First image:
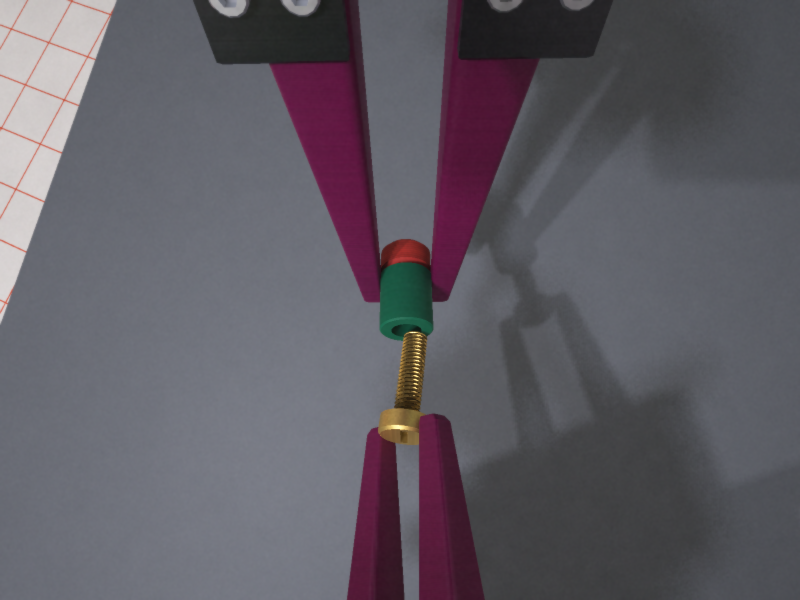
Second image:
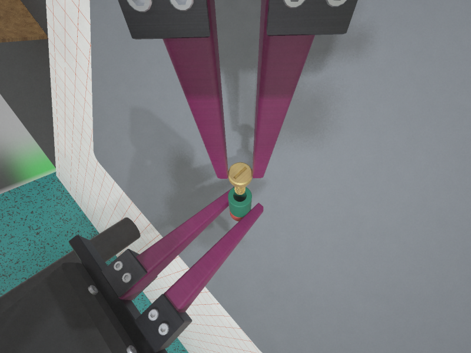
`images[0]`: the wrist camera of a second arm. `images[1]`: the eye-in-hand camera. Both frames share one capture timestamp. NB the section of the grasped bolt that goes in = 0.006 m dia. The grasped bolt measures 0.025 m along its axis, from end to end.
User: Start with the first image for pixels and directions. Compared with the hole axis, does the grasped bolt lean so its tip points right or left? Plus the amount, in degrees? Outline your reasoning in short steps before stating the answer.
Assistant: Tip at [415, 336]
20 mm back along its center line: [406, 415]
If it were straight, that would be at [417, 418]
The difference has a component of 11.0 px left
At about 4.52 px/mm, that's 11.0 / 4.52 = 2.4 mm
Its rear end leans asin(2.4 / 20) = 7° that way, so its tip points right
Answer: right, 7°
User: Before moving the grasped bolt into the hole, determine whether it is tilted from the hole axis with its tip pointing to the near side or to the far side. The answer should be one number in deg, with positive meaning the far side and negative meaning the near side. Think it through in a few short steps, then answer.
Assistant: Tip at [415, 336]
20 mm back along its center line: [406, 415]
If it were straight, that would be at [417, 418]
The difference has a component of 2.3 px to the near side
At about 1.12 px/mm, that's 2.3 / 1.12 = 2.1 mm
Its rear end leans asin(2.1 / 20) = 6° that way, so its tip points to the far side
Answer: 6
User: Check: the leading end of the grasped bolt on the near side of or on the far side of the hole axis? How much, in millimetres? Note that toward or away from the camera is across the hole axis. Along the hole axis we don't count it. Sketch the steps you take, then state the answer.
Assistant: The first image: tip at [415, 336], hole at [406, 330]
The second image: tip at [240, 189], hole at [239, 195]
Let g be the gap along the axis, d the offset away from the first image's camera, and s the offset to the right in the first image
s ≈ 2.2 mm
In the first image it looks 1.5 mm out along the axis: 0.91 g + 0.42 d - 0.01 s = 1.5
In the second image it looks 0.1 mm across the axis (right is positive): 0.71 d - 0.71 s = 0.1
Solving: g = 0.6 mm, d = 2.3 mm
Answer: far side, 2.3 mm
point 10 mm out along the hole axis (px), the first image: [406, 370]
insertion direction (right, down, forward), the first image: [0.00, -0.87, 0.49]
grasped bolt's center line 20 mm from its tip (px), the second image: [240, 176]
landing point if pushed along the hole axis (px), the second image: [240, 190]
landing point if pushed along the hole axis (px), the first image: [415, 334]
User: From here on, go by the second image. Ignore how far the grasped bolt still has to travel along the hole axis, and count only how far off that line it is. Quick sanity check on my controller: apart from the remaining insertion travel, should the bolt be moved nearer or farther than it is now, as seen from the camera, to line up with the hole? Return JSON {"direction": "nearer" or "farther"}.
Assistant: {"direction": "nearer"}
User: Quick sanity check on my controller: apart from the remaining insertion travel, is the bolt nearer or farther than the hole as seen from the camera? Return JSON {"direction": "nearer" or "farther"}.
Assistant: {"direction": "farther"}
